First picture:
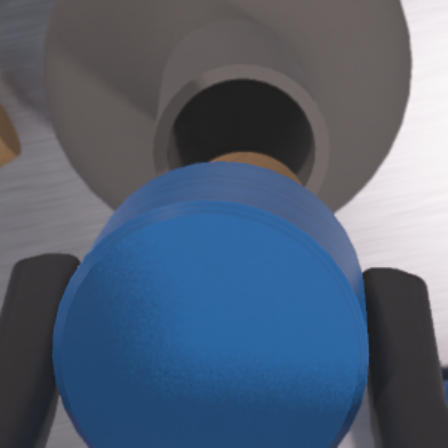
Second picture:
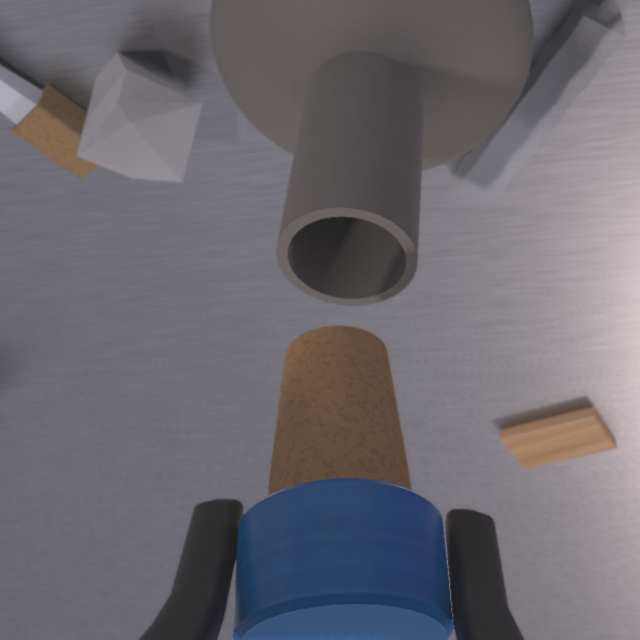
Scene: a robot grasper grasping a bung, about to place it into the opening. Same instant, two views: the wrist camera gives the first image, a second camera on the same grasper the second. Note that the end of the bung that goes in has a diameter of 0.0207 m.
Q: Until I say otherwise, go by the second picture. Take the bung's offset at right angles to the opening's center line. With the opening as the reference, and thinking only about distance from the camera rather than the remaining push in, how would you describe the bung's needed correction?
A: Further from the camera
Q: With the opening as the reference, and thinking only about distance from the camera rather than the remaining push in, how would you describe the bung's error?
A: Closer to the camera than the target
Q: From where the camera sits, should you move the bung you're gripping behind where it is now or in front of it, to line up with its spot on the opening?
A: Behind
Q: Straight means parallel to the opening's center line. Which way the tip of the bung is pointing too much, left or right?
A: It points too much to the left.
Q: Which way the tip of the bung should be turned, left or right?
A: It should be turned to the right.
